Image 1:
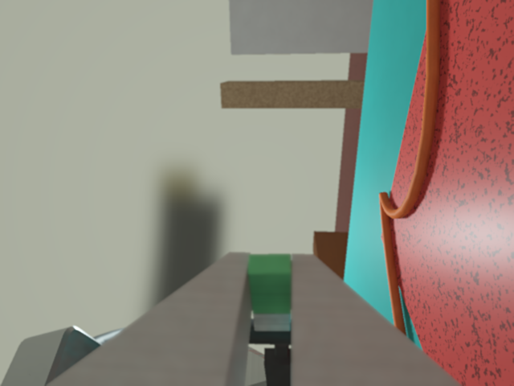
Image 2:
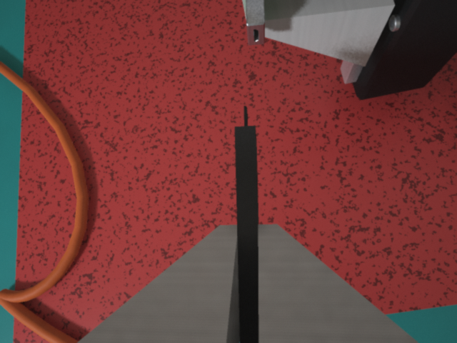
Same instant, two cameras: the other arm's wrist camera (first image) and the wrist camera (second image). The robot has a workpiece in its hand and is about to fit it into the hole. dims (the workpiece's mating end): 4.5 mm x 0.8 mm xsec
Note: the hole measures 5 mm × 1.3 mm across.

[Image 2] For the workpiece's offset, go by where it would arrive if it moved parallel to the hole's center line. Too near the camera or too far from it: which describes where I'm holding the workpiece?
Too far from it.

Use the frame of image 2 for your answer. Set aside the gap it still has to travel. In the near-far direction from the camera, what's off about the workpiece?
It's too far from the camera.

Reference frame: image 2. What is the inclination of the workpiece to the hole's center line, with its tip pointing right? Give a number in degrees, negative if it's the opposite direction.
0.0

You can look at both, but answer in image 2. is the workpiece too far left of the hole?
yes
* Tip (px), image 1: (281, 345)
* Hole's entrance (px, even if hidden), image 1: (272, 321)
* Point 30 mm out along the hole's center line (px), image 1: (274, 369)
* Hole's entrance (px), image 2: (256, 35)
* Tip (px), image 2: (245, 109)
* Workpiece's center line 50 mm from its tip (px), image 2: (250, 304)
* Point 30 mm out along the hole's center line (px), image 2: (259, 133)
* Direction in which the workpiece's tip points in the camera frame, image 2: [-0.01, -0.97, 0.25]
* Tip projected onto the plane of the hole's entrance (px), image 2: (244, 42)
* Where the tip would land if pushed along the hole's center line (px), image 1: (281, 308)

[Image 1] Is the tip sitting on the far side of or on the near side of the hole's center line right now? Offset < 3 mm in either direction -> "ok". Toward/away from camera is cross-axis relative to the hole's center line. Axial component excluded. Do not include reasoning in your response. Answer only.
Far side

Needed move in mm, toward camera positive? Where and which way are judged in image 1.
3.6 mm
